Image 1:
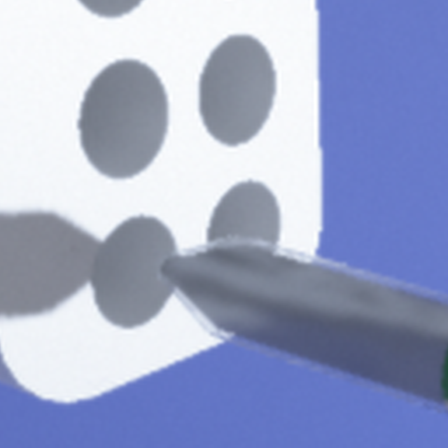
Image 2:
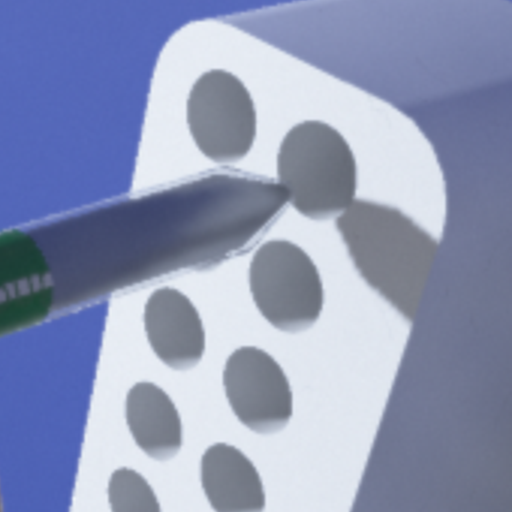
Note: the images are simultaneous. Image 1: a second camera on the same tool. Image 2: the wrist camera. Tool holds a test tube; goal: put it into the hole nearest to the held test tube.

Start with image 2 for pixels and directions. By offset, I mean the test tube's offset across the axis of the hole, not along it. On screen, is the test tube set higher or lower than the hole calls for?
lower
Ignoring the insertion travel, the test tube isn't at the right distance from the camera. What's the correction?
Bring it closer to the camera.
